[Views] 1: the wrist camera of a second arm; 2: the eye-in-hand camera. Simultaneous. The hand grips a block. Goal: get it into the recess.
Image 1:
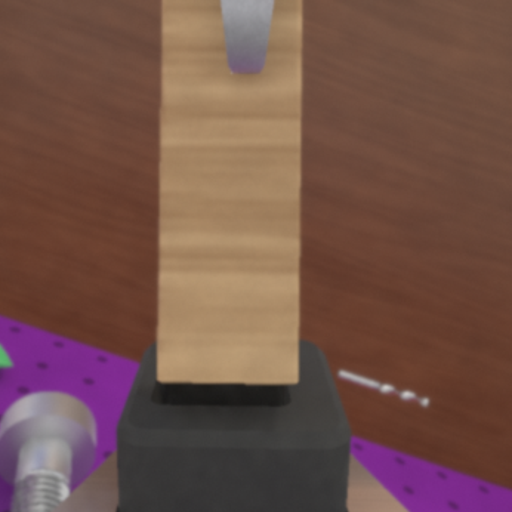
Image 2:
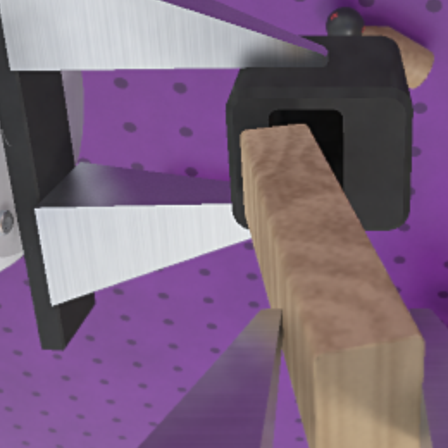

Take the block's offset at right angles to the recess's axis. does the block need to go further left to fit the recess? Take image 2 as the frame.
no
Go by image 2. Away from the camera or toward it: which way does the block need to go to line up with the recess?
toward
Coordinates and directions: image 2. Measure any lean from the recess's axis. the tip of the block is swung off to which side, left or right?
left
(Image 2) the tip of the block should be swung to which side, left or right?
right
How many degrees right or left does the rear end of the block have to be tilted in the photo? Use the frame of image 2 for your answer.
15° left.
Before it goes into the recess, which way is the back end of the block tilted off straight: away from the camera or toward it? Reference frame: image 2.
The back end is tilted 2° toward the camera.
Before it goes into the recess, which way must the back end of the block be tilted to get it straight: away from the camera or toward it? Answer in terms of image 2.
The back end must be tilted 2° away from the camera.
